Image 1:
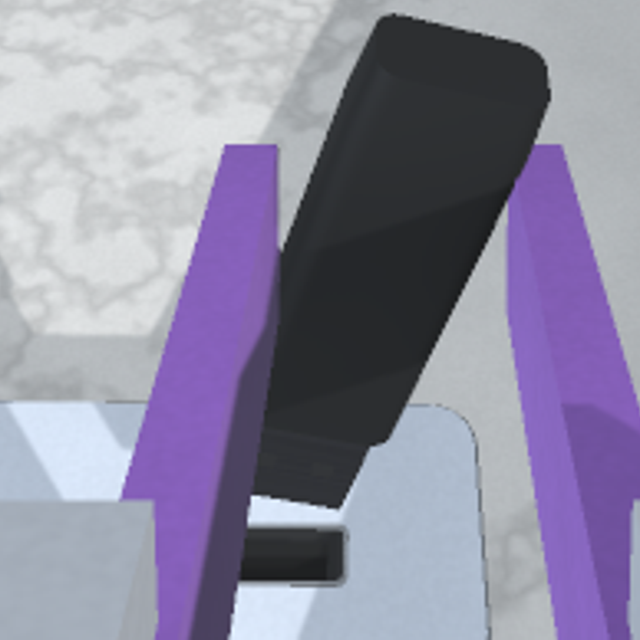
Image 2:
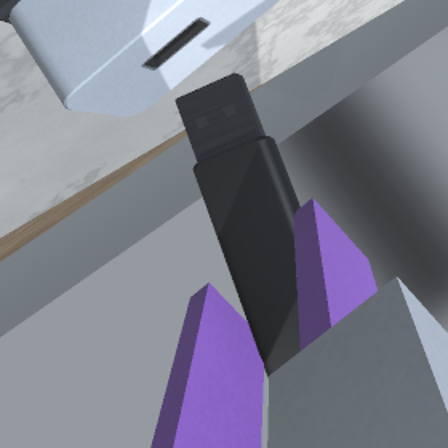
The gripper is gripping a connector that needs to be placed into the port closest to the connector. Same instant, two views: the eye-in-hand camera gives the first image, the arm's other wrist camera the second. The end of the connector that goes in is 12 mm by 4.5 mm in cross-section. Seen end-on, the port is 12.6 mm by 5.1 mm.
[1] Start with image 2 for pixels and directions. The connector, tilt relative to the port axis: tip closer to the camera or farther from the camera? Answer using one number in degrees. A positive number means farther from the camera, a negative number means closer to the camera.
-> -5
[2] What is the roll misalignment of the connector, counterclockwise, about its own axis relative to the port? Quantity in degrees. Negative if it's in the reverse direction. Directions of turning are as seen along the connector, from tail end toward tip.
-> -1
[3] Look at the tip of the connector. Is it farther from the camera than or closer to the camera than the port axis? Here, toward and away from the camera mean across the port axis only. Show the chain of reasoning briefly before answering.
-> Image 2: tip at [208, 86], port at [176, 44]
Image 1: tip at [279, 478], port at [277, 554]
Let g be the gap along the axis, d the offset away from image 2's camera, and s the offset to the right in image 2
s ≈ 0.3 mm
In image 2 it looks 9.2 mm out along the axis: 0.93 g + 0.37 d = 9.2
In image 1 it looks 6.3 mm out along the axis: 0.49 g + 0.83 d + 0.27 s = 6.3
Solving: g = 9.0 mm, d = 2.2 mm
Answer: farther
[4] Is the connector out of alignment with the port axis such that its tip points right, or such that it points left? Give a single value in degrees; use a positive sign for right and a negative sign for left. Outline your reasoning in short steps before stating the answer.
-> Tip at [208, 86]
30 mm back along its center line: [270, 251]
If it were straight, that would be at [309, 228]
The difference has a component of 45.7 px left
At about 6.07 px/mm, that's 45.7 / 6.07 = 7.5 mm
Its tail end leans asin(7.5 / 30) = 14° that way, so its tip points right
Answer: 14
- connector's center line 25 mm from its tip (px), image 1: [354, 307]
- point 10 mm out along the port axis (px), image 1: [275, 494]
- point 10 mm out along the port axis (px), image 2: [208, 88]
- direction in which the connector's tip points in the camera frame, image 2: [-0.36, -0.92, 0.18]
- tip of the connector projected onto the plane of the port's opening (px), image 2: [180, 47]
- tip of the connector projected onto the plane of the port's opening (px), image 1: [280, 533]
